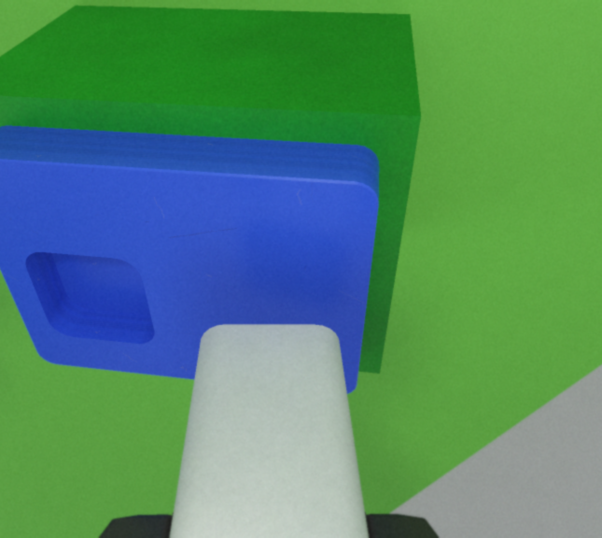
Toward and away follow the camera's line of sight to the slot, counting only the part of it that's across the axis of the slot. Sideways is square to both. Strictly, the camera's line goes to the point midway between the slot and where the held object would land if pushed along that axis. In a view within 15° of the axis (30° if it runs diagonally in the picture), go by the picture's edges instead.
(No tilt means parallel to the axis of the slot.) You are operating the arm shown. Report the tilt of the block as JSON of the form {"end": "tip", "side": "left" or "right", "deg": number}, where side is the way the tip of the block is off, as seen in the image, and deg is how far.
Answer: {"end": "tip", "side": "left", "deg": 6}
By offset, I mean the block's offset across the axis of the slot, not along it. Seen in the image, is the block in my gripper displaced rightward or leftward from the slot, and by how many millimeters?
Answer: Rightward, 33.9 mm
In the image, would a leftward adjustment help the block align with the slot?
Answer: Yes
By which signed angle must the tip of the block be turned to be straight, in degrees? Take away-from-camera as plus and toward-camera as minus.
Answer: -9°
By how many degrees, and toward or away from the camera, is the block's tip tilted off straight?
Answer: 9 degrees, away from the camera.
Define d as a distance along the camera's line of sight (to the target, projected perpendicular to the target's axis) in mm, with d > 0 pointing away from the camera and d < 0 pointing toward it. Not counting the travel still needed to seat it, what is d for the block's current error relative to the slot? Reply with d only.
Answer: -14.8
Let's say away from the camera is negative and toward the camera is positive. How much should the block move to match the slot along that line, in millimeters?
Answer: -14.8 mm
